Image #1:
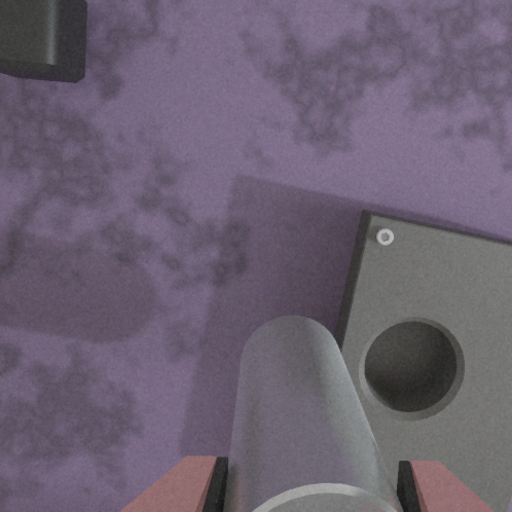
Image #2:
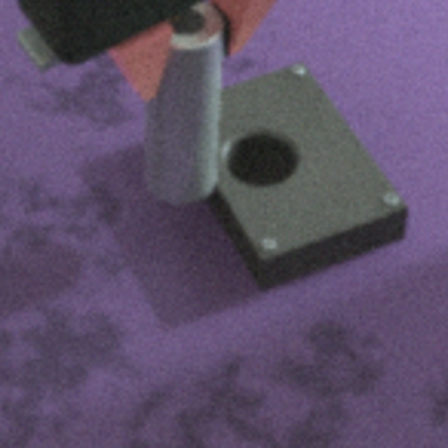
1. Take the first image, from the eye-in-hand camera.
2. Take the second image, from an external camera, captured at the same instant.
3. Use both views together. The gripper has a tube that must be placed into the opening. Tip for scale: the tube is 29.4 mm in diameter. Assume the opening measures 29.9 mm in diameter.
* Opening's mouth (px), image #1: (412, 369)
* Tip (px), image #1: (291, 364)
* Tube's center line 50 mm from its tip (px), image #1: (303, 454)
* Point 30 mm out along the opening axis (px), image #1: (436, 412)
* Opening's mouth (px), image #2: (260, 157)
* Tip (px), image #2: (180, 177)
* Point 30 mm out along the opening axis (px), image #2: (261, 107)
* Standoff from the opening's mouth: 7.7 mm
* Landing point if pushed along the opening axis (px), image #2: (180, 189)
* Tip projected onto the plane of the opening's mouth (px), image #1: (291, 355)
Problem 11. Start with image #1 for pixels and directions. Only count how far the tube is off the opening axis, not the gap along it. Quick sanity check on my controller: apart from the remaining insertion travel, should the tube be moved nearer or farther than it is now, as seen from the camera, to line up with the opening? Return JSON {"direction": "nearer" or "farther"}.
{"direction": "farther"}
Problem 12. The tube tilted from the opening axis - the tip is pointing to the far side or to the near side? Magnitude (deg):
Near side, 1 deg
